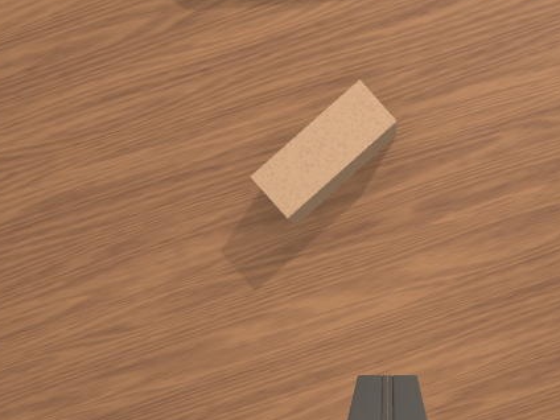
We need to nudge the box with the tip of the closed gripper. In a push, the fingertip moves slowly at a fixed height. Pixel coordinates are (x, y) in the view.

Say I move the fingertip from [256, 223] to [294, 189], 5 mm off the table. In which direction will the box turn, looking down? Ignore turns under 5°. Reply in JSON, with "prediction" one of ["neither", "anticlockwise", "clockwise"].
{"prediction": "neither"}
